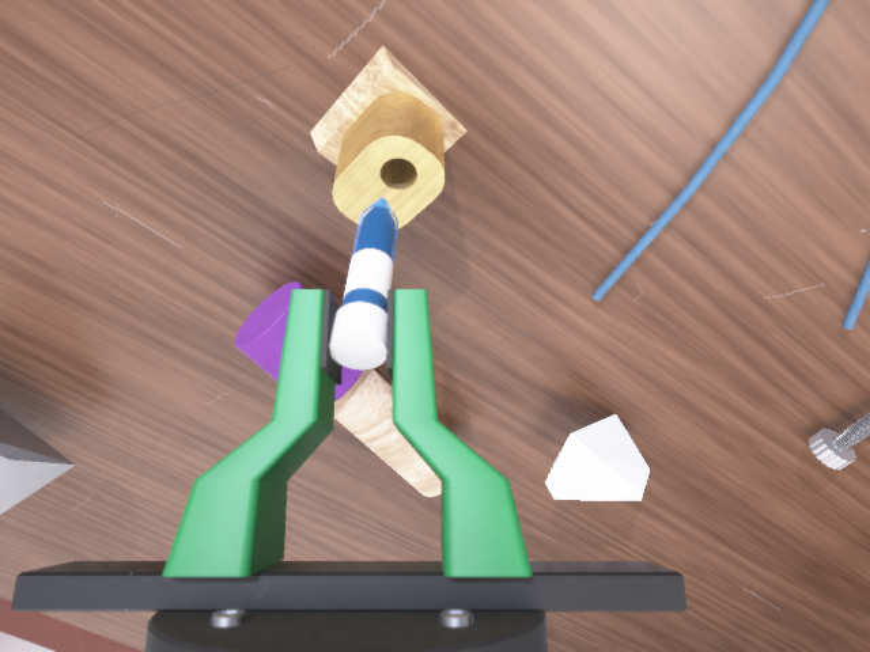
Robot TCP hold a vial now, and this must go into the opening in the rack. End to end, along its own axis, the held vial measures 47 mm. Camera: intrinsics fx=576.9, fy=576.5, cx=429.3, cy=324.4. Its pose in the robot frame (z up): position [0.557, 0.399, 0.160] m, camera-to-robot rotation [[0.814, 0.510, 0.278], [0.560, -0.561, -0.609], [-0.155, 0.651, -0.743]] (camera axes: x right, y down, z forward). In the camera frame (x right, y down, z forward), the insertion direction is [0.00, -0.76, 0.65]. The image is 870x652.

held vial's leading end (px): (382, 201)
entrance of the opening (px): (398, 174)
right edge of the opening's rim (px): (417, 176)
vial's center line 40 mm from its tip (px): (362, 325)
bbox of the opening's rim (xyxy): [380, 158, 417, 189]
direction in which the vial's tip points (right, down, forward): [0.04, -0.74, 0.67]
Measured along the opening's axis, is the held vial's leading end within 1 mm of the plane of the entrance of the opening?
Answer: no
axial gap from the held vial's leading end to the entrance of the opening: 15.0 mm
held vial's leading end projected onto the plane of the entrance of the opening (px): (385, 165)
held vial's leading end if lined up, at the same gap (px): (396, 210)
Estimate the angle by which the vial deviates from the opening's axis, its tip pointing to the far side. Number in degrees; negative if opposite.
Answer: 1
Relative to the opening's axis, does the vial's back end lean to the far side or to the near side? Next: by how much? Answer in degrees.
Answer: near side, 1°
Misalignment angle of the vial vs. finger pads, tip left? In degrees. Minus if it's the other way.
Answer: -2
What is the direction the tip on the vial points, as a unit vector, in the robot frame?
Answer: [-0.16, 0.03, -0.99]
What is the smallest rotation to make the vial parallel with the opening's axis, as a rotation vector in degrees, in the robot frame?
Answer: [0, 3, 0]
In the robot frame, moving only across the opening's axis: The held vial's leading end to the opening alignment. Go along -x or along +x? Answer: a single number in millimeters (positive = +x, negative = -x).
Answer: 4.1
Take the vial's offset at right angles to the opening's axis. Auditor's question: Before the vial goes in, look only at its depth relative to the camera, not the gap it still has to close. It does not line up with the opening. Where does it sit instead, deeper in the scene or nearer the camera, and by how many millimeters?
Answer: Nearer the camera, 2.3 mm
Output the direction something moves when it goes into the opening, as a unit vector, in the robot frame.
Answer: [-0.21, 0.03, -0.98]
